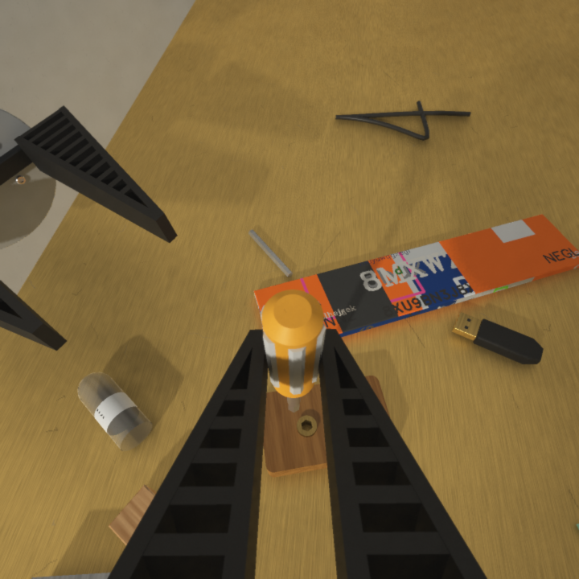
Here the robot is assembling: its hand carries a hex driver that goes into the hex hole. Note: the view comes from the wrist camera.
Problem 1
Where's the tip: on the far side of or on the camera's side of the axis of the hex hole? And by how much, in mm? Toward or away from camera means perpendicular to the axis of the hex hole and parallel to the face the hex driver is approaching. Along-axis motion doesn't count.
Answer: Far side, 2 mm
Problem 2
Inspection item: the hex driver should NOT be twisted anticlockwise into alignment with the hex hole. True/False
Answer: False
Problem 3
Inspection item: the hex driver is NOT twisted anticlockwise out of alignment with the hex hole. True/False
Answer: True
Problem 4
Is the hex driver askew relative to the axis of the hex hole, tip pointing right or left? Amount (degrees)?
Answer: Left, 1°
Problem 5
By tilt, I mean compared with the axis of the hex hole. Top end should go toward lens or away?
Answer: away
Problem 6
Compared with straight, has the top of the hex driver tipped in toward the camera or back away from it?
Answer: It has tipped 6 degrees in toward the camera.
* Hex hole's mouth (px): x=306, y=425
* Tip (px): x=293, y=406
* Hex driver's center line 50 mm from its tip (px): x=293, y=367
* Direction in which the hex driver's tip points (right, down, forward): [0.01, 0.51, 0.86]
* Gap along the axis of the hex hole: 21 mm
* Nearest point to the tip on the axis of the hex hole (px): x=307, y=410
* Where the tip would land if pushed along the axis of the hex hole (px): x=294, y=422
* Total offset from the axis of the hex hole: 6 mm
